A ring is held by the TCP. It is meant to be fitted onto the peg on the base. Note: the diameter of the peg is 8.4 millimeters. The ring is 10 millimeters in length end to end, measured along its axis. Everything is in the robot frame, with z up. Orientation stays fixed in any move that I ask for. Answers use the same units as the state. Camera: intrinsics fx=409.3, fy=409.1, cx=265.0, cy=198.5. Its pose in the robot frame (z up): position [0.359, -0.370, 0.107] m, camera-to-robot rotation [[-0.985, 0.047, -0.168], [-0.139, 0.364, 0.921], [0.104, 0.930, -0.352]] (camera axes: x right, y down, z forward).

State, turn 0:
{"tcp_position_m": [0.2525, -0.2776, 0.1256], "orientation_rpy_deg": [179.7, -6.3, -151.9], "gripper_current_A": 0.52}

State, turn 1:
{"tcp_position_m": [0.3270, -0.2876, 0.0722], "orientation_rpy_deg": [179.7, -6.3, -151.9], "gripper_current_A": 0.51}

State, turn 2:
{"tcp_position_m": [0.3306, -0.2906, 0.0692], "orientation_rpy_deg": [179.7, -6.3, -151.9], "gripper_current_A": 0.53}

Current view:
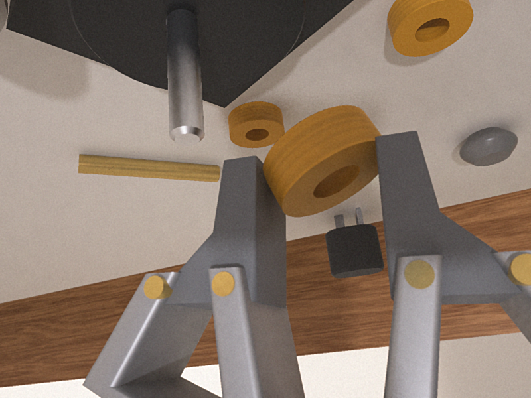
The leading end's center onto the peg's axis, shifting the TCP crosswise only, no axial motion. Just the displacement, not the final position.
[0.0281, 0.0088, 0.0000]

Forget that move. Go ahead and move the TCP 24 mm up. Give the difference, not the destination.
[0.0000, 0.0000, 0.0240]

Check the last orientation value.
[179.7, -6.3, -151.9]
